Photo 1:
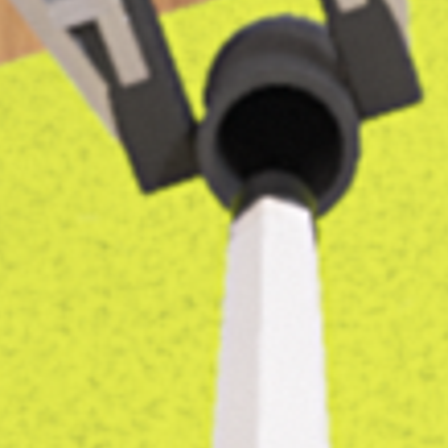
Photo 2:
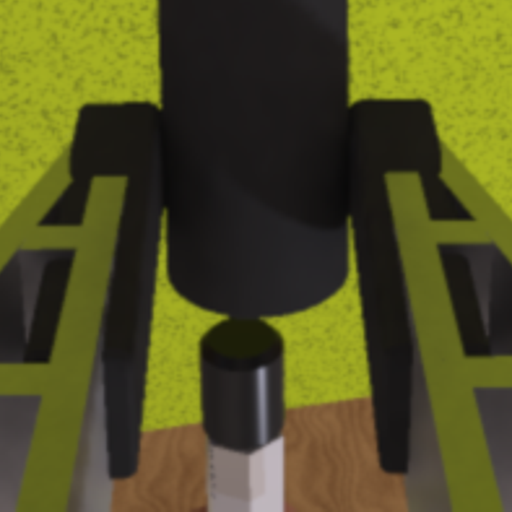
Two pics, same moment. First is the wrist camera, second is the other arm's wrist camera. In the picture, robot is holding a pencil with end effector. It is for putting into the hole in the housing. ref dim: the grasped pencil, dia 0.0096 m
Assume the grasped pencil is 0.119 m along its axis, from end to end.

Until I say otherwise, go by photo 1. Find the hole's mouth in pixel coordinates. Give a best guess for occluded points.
(278, 149)

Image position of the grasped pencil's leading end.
(273, 212)

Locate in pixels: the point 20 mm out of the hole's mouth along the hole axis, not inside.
(275, 180)

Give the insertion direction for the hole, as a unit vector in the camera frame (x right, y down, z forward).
[-0.01, -0.18, 0.98]

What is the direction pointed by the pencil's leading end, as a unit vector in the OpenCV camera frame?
[-0.03, -0.24, 0.97]

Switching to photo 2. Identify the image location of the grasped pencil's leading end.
(241, 336)

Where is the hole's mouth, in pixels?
(258, 270)

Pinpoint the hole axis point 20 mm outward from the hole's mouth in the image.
(261, 437)

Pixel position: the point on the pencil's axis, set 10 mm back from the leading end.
(243, 412)

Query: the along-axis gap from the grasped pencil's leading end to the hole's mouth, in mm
11

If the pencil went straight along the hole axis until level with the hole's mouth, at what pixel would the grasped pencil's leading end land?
(239, 248)

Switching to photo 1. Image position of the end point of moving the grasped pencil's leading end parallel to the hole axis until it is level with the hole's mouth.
(275, 194)

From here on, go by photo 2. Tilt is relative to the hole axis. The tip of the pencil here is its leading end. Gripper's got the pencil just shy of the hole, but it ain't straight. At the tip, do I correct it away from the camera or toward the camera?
Away

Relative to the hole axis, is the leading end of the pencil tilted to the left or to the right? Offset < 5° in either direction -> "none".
none

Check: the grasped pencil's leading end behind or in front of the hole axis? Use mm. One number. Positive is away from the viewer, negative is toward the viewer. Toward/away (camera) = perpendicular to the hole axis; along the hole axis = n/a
5

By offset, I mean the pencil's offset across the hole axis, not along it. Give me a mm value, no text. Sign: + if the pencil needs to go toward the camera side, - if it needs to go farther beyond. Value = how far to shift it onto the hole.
5

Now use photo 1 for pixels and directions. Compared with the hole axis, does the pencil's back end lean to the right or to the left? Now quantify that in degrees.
1° right
